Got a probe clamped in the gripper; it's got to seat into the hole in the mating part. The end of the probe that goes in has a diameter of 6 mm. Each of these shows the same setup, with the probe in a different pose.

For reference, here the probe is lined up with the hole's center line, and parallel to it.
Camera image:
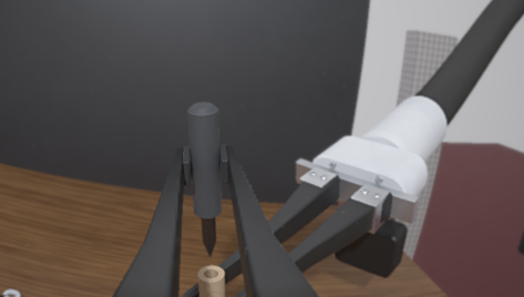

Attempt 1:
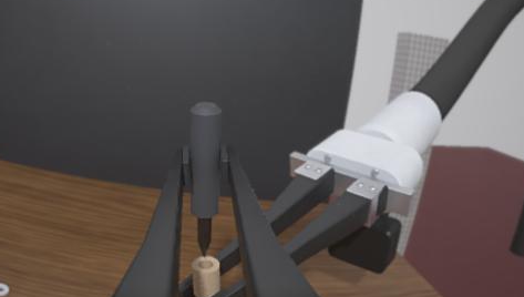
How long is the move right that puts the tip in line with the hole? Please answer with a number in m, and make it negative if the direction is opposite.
+0.0006

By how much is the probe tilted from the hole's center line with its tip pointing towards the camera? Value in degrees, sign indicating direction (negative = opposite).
0
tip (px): (204, 256)
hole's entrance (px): (205, 264)
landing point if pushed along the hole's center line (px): (204, 262)

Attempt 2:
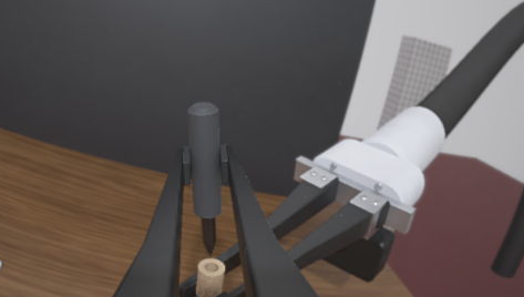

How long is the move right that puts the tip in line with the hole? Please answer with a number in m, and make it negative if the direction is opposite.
+0.0012

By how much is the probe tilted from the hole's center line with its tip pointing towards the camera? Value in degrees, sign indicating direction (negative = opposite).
+2
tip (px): (210, 256)
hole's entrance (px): (211, 267)
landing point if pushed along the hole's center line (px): (208, 267)

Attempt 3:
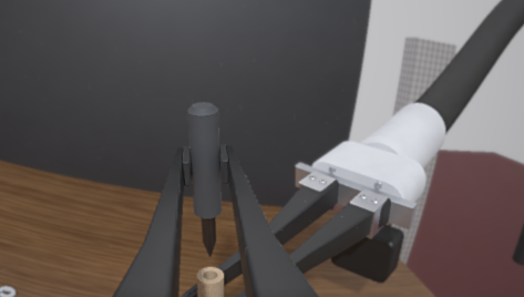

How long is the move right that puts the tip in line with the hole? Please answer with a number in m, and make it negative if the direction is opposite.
-0.0001

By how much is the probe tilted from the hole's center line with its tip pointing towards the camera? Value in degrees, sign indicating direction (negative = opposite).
0
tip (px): (210, 256)
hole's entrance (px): (210, 275)
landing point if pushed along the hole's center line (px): (210, 275)

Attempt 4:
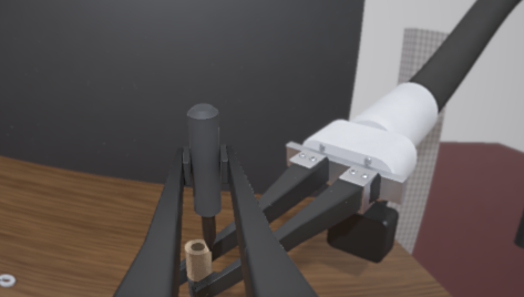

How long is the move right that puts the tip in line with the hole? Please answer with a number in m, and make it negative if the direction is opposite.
-0.0053

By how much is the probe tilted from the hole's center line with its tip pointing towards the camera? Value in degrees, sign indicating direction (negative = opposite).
-5
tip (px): (210, 250)
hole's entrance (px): (197, 246)
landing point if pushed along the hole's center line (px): (210, 252)

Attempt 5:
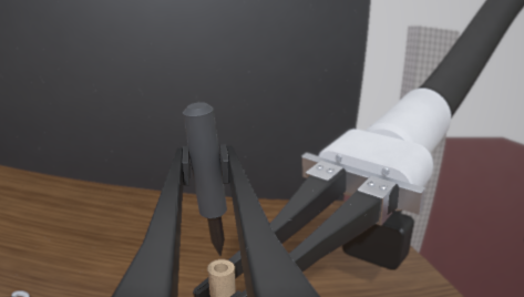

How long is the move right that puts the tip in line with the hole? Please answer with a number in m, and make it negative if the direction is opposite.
-0.0001

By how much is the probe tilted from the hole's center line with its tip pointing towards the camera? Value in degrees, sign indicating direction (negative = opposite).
0
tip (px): (220, 255)
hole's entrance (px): (221, 267)
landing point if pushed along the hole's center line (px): (221, 270)

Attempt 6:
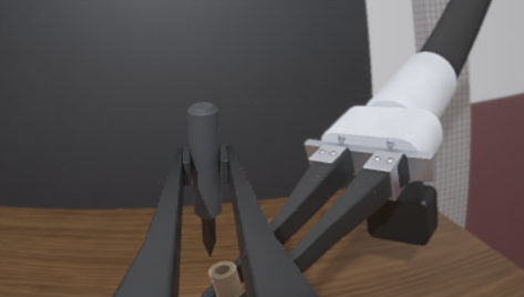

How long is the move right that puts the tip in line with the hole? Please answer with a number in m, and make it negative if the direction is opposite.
+0.0031

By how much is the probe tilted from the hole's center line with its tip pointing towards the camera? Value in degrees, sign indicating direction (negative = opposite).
-4
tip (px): (210, 256)
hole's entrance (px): (222, 269)
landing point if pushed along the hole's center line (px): (212, 263)

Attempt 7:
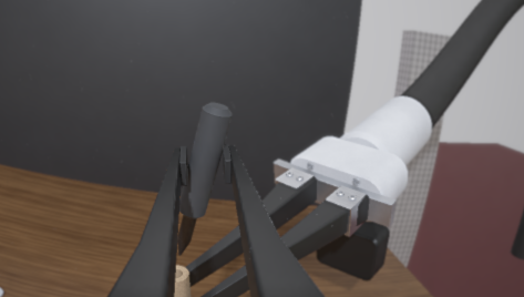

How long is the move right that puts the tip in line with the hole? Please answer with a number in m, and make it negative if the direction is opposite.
-0.0026
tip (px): (179, 255)
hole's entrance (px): (175, 273)
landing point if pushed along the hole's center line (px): (181, 273)
